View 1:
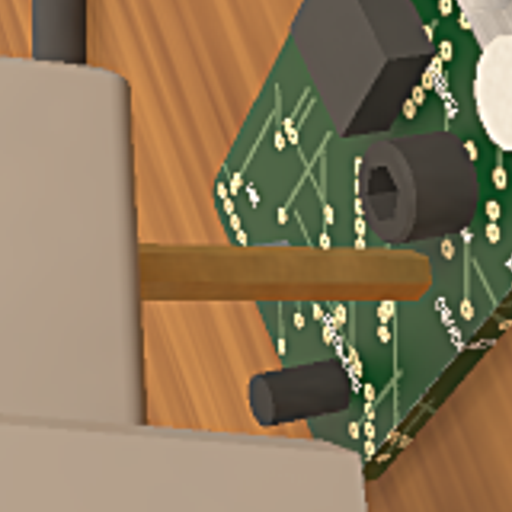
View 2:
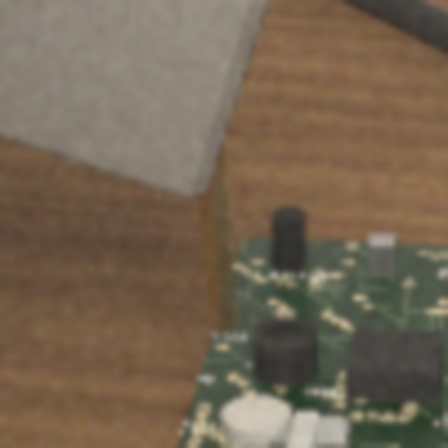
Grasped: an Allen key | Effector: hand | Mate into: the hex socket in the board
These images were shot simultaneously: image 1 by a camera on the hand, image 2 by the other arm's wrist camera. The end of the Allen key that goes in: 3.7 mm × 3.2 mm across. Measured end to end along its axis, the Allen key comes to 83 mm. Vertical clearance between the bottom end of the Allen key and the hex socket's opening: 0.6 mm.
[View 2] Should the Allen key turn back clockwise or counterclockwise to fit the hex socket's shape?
counterclockwise

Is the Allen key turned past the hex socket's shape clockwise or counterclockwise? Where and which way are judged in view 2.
clockwise

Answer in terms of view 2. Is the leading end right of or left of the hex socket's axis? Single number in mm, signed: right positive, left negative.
-7.0

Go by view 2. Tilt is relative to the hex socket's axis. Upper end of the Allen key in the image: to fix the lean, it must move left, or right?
right

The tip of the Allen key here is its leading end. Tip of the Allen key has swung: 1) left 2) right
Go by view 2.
2

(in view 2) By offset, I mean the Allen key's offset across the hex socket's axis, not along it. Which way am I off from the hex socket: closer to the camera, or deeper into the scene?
Deeper into the scene.

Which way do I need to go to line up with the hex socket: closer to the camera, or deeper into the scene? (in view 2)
Closer to the camera.

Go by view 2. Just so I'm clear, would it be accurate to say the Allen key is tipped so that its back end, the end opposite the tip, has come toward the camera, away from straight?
Yes

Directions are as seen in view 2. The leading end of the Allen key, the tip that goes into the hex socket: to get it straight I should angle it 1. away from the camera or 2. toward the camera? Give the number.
2

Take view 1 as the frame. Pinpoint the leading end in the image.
(416, 275)

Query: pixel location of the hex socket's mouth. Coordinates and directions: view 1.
(382, 193)

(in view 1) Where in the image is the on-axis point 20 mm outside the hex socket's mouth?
(125, 237)

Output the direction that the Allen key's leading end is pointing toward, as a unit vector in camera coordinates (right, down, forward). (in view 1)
[0.85, -0.01, 0.53]

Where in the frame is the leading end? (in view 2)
(223, 324)

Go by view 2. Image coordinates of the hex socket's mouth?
(285, 330)

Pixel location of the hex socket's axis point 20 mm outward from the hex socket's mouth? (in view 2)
(283, 170)

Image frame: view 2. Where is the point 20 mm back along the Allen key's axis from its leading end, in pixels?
(213, 194)

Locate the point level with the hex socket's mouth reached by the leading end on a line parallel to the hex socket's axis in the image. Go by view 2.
(223, 328)

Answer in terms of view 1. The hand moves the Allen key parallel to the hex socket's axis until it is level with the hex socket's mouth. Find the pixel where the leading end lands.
(423, 273)

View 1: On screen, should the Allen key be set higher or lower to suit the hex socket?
higher

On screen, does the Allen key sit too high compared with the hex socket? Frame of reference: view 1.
No
